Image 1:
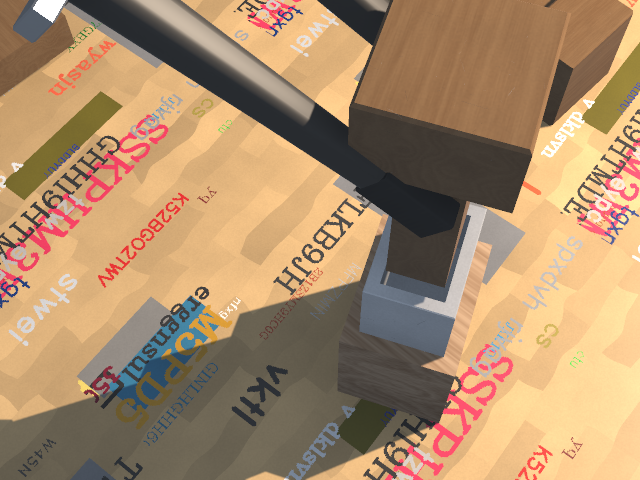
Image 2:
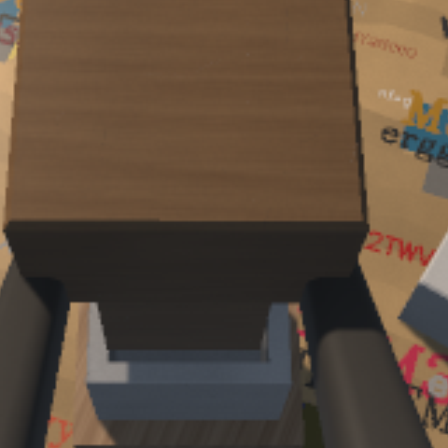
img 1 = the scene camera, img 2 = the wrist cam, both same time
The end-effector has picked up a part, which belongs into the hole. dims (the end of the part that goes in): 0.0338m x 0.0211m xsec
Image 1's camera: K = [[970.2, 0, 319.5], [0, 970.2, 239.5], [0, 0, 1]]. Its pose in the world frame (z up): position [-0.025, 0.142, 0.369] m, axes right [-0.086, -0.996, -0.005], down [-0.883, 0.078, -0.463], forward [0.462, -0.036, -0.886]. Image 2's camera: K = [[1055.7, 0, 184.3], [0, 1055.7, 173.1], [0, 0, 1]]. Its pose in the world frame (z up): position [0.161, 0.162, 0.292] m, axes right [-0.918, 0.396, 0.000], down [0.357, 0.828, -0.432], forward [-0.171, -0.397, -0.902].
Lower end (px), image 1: (428, 238)
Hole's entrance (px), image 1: (426, 249)
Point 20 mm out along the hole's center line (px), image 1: (431, 222)
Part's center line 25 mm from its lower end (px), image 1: (434, 203)
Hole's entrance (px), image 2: (188, 311)
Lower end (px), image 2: (183, 304)
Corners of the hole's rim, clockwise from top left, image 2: (111, 263), (266, 263), (269, 362), (108, 362)
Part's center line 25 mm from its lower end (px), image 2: (183, 265)
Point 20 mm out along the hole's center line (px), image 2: (189, 282)
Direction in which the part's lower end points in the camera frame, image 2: [0.00, 0.43, 0.90]
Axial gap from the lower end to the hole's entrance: 0.62 cm
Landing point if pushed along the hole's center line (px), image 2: (183, 312)
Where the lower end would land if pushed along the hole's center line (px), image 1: (426, 246)
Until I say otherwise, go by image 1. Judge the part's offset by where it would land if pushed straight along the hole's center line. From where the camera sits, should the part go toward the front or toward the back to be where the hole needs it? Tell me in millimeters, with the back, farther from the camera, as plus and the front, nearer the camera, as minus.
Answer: -1.2 mm
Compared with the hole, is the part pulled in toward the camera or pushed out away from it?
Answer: Pushed out
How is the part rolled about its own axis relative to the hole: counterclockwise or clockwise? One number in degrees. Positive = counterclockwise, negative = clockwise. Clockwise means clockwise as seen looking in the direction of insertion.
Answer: 0
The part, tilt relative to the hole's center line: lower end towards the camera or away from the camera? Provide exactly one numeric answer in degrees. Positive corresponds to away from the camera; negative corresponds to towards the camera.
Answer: 0
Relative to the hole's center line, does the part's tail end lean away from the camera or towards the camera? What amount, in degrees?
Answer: 0 degrees
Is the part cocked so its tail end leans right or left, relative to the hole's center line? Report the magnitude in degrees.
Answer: 0 degrees
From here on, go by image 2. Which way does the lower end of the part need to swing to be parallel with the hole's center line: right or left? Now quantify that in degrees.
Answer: 0 degrees
